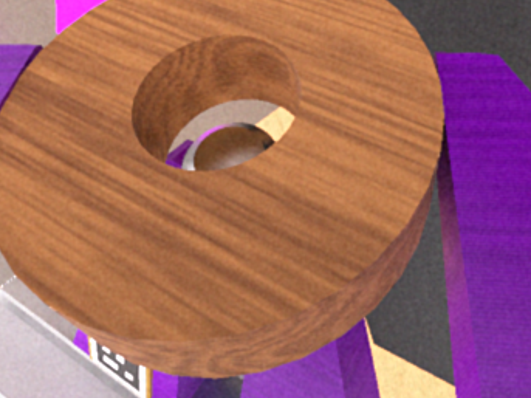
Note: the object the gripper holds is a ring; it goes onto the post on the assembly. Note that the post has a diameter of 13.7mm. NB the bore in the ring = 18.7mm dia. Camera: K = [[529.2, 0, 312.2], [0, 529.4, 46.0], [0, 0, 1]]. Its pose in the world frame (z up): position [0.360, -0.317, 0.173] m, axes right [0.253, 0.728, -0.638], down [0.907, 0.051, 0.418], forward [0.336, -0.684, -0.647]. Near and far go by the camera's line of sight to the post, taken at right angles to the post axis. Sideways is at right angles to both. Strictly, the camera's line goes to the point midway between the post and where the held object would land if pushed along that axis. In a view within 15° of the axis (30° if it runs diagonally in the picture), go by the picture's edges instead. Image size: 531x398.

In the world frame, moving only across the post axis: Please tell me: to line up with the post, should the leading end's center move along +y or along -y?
-y
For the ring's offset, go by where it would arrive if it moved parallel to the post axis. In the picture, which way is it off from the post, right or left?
right
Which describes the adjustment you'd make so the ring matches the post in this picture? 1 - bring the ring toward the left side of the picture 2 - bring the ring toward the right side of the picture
1
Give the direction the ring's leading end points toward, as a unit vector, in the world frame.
[0.88, -0.41, -0.23]
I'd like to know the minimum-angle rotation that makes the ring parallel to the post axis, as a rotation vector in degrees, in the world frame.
[0, 0, -2]
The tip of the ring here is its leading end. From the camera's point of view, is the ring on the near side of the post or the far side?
The near side.
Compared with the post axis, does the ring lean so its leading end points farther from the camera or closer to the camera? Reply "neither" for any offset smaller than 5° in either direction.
neither
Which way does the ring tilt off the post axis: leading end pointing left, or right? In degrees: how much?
Right, 1°
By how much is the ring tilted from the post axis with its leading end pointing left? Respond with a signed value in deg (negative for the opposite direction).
-1
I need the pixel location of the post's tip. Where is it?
[229, 156]
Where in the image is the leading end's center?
[237, 157]
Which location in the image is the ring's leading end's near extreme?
[301, 358]
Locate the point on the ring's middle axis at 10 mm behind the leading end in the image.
[222, 111]
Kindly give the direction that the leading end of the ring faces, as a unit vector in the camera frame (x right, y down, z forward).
[0.07, 0.68, 0.73]
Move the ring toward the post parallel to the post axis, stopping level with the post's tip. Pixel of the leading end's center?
[241, 170]
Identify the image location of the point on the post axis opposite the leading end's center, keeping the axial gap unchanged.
[224, 144]
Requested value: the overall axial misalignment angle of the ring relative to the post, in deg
2°
